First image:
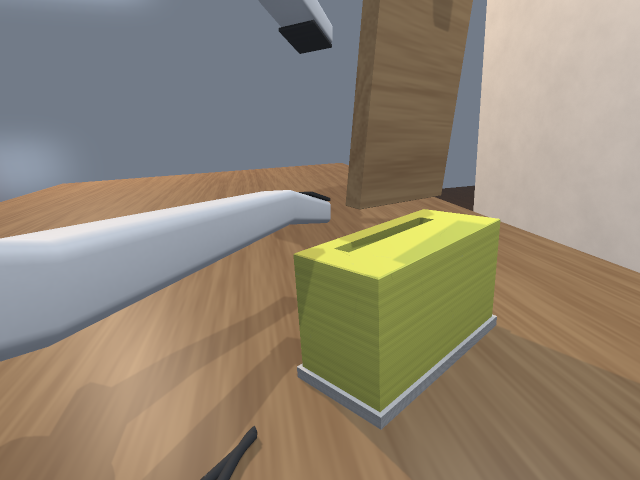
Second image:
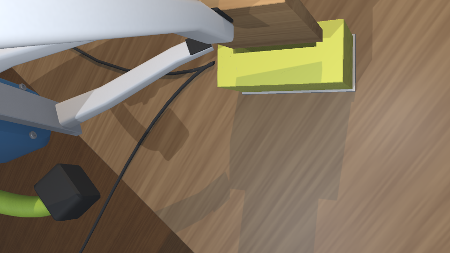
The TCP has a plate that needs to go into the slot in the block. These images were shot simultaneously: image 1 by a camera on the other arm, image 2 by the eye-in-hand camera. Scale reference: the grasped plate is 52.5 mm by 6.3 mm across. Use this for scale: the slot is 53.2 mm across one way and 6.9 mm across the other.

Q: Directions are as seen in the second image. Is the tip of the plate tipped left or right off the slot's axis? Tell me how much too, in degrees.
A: Left, 4 degrees
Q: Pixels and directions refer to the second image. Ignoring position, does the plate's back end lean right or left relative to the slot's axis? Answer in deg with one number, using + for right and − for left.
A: 4
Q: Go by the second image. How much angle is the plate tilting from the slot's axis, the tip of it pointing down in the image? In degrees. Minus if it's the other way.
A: -5
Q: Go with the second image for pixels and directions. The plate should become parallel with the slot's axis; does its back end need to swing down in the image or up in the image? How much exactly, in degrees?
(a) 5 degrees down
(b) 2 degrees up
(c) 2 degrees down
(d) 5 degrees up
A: d
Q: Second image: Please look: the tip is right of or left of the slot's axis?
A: Right
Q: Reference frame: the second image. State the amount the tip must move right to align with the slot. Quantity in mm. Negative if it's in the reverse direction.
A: -5.8
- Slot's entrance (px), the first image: (389, 232)
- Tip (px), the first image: (398, 200)
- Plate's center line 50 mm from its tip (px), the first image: (417, 54)
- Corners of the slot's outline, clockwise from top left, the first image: (333, 248), (419, 217), (434, 219), (348, 252)
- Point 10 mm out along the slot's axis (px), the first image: (389, 206)
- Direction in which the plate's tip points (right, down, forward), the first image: [-0.06, 0.95, 0.32]
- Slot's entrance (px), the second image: (272, 44)
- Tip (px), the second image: (275, 39)
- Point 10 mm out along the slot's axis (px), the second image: (266, 41)
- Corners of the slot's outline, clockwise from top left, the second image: (233, 43), (316, 34), (316, 46), (233, 53)
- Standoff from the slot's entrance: 11.3 mm
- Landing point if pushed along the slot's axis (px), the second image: (281, 43)
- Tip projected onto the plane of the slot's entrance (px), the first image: (398, 229)
